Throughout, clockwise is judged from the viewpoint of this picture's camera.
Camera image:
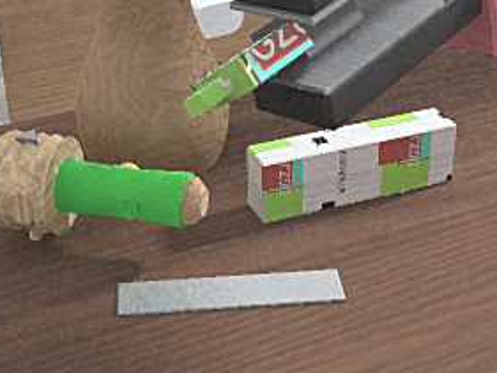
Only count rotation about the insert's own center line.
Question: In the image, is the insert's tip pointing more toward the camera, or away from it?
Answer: Toward

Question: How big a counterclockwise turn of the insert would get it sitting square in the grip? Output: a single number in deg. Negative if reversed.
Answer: -32

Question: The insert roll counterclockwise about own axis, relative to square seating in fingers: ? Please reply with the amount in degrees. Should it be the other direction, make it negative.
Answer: 32
